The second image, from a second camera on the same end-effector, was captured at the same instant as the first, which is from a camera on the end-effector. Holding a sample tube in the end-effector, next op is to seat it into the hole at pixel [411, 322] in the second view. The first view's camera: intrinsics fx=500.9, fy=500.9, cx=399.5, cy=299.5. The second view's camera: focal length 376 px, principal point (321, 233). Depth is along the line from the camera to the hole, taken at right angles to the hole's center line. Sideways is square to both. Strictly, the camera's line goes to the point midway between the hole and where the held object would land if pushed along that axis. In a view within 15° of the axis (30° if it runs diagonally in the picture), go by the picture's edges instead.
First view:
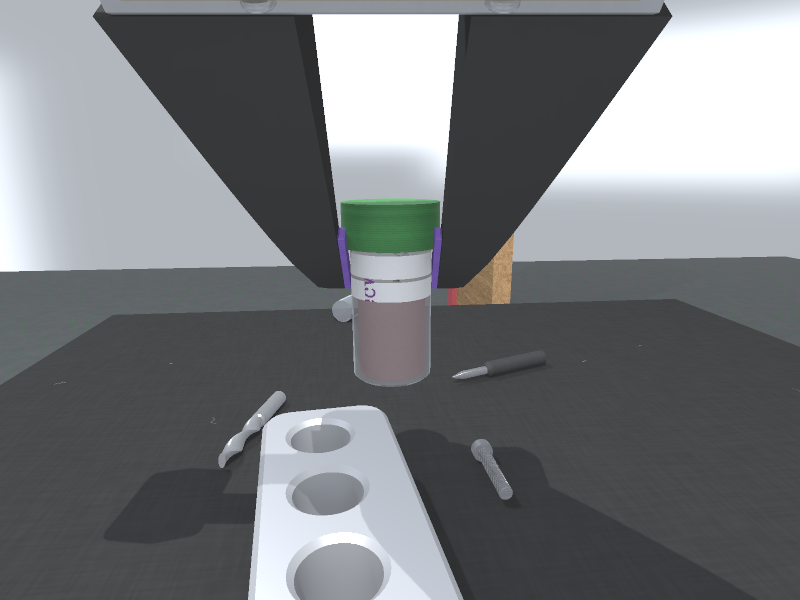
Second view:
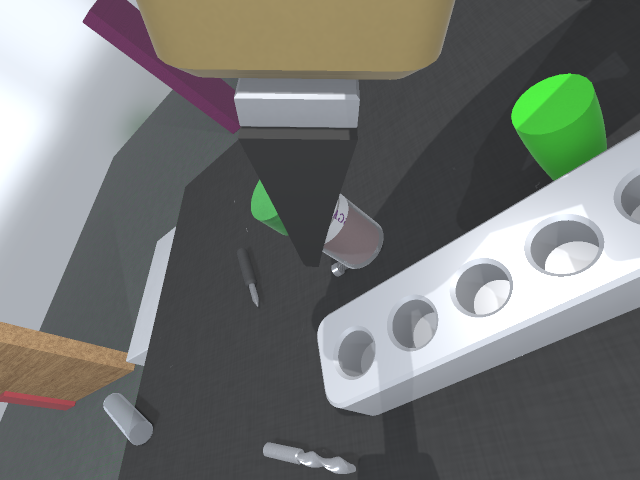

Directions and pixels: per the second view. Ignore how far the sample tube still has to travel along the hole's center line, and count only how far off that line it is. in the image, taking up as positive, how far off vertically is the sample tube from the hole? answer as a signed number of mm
+18 mm

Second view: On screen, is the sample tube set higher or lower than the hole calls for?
higher

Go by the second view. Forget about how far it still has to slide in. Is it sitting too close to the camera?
No
